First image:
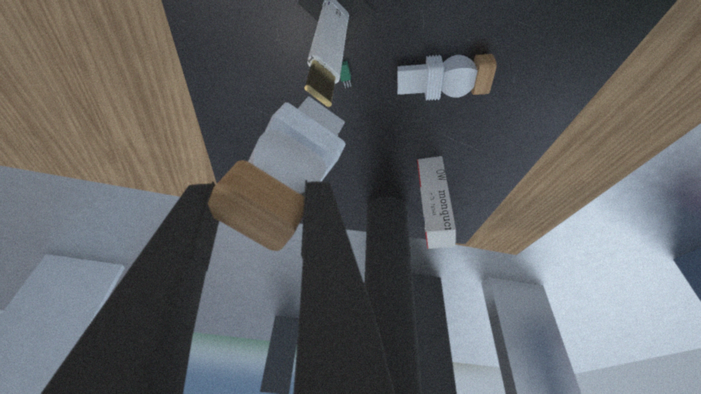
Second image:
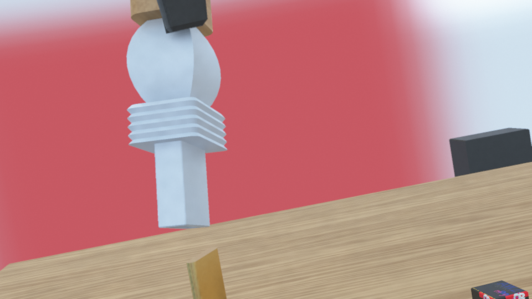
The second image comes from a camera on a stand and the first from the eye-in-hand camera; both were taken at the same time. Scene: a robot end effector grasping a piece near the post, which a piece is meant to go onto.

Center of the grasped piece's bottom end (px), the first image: (323, 115)
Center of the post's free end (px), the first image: (318, 96)
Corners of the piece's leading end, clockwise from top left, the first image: (308, 95), (345, 121), (337, 133), (301, 108)
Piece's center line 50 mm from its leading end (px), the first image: (283, 171)
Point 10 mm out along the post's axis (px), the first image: (316, 107)
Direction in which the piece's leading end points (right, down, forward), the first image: [0.25, -0.64, 0.73]
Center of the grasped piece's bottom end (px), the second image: (185, 227)
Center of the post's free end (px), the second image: (202, 254)
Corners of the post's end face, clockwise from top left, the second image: (184, 263), (209, 247), (218, 246), (194, 262)
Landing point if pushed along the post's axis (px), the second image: (191, 260)
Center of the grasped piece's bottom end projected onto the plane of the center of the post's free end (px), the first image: (325, 103)
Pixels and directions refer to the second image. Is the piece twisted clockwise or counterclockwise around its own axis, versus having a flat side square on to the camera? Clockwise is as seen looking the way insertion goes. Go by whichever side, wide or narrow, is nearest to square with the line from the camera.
Clockwise
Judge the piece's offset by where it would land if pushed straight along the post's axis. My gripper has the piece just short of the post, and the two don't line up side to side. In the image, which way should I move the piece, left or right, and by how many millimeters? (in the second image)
Right, 3 mm
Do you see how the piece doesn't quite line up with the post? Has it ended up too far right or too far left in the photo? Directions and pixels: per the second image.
It's ended up too far left.
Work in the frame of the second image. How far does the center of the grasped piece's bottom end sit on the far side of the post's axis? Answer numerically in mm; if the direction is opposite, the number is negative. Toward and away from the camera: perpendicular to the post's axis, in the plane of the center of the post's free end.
-4
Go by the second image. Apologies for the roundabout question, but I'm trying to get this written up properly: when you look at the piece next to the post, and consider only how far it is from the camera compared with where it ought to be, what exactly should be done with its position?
Move it farther from the camera
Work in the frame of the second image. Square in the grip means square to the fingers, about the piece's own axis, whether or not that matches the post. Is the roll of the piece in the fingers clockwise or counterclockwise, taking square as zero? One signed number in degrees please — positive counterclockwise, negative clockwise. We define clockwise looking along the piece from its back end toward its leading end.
-31
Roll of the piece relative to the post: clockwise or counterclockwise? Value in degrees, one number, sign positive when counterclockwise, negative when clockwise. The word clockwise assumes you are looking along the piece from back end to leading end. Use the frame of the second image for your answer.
12
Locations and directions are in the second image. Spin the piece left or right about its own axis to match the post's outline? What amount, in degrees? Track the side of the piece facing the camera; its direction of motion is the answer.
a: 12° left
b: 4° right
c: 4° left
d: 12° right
a
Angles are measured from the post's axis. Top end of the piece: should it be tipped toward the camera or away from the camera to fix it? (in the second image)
toward
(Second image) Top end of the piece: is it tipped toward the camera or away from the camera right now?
away
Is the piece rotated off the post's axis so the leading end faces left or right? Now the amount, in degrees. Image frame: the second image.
Left, 7°
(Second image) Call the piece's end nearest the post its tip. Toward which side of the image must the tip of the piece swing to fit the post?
Right
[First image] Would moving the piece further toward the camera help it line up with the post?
Yes
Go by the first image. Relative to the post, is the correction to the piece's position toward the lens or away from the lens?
Toward the lens
